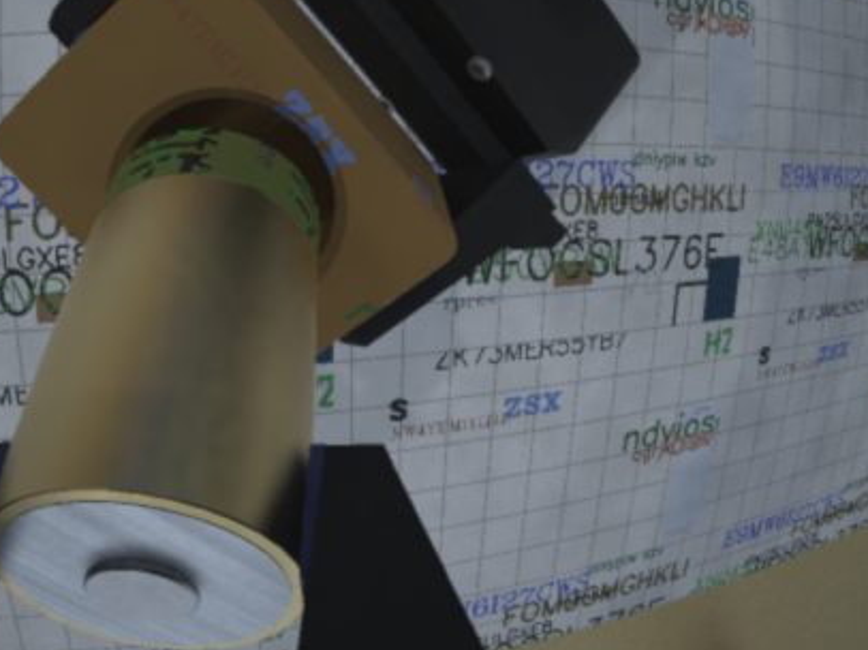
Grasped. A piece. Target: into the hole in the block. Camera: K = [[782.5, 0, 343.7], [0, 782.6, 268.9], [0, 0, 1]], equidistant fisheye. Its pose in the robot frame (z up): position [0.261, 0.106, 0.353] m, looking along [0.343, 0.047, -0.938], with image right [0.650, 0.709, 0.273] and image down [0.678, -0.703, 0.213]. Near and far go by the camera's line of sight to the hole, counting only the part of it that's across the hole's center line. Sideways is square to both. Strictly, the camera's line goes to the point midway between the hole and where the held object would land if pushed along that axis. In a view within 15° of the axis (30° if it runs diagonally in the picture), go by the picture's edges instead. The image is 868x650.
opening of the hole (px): [223, 208]
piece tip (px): [211, 222]
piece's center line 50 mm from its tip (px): [157, 496]
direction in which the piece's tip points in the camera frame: [-0.01, -0.63, 0.78]
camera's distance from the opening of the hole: 12.5 cm
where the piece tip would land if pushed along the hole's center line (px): [218, 208]
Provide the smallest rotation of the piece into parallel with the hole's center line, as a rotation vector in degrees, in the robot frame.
[-8, -10, -4]
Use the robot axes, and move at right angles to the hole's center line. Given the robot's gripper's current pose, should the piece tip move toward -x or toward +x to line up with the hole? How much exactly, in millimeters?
+x, 0.7 mm
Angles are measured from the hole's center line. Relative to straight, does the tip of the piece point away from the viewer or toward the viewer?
toward
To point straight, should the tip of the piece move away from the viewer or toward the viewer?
away
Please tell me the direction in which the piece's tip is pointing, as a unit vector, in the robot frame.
[-0.16, 0.47, -0.87]
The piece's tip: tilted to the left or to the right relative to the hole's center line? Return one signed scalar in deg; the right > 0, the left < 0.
-7
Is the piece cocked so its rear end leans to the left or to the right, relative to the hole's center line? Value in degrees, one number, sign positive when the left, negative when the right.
-7
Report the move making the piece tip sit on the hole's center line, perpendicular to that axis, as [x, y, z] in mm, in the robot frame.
[0.7, 0.6, 0.3]
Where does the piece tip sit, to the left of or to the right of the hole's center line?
left
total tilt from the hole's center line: 14°
